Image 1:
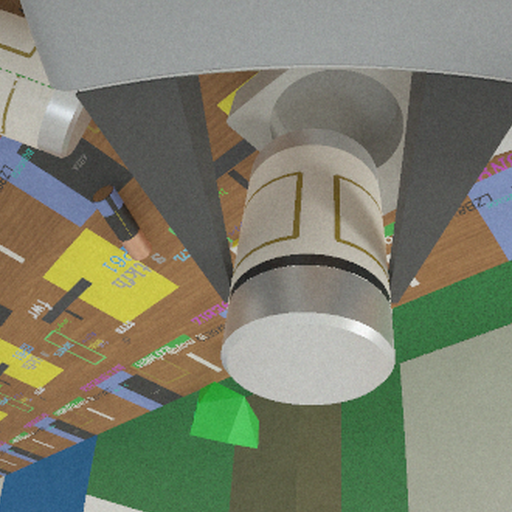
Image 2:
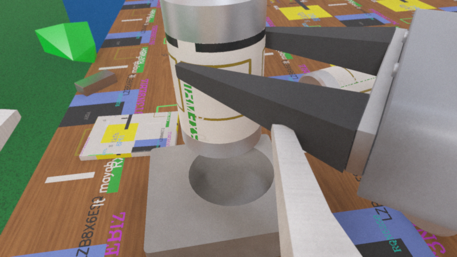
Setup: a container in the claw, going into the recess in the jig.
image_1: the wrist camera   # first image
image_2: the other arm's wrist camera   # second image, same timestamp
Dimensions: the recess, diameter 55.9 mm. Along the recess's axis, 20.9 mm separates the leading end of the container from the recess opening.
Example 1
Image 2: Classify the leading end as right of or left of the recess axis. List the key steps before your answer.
Leading end at (222,133), recess at (231,171)
Gap along the axis ≈ 20.9 mm
Pushed straight in, it lands at (223,157)
Its miss has a component of 7.1 px left
Scale that way ≈ 1.48 px/mm
Offset = 7.1 / 1.48 = 4.8 mm
=> left

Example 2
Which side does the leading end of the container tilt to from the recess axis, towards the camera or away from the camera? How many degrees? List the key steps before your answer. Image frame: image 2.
Leading end at (222,133)
50 mm back along its center line: (217,62)
If it were straight, that would be at (217,62)
The difference has a component of 0.0 px away from the camera
At about 0.8 px/mm, that's 0.0 / 0.8 = 0.0 mm
Its back end leans asin(0.0 / 50) = 0° that way
=> 0°

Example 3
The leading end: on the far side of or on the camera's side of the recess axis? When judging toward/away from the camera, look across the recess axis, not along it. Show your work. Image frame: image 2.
Image 2: leading end at (222,133), recess at (231,171)
Image 1: leading end at (314,178), recess at (336,128)
Let g be the gap along the axis, d the offset away from image 2's camera, and s the offset to the right in image 2
s ≈ -4.8 mm
In image 2 it looks 24.4 mm out along the axis: 0.69 g + 0.72 d + 0.01 s = 24.4
In image 1 it looks -9.5 mm across the axis (right is positive): -0.86 d - 0.51 s = -9.5
Solving: g = 20.9 mm, d = 13.9 mm
=> far side

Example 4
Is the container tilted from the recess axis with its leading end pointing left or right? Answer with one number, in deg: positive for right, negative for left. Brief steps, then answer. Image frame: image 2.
Leading end at (222,133)
50 mm back along its center line: (217,62)
If it were straight, that would be at (217,62)
The difference has a component of 0.0 px right
At about 1.84 px/mm, that's 0.0 / 1.84 = 0.0 mm
Its back end leans asin(0.0 / 50) = 0° that way
=> 0
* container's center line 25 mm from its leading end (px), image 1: (312,219)
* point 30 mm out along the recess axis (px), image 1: (337,169)
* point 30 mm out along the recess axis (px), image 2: (229,135)
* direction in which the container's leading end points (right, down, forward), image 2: [0.03, 0.79, 0.61]
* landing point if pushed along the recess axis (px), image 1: (315,149)

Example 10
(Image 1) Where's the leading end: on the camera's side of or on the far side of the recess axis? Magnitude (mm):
11.5 mm to the far side

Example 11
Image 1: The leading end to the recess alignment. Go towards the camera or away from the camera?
towards

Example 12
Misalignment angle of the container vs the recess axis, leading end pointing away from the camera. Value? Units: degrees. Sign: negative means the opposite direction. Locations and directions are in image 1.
0
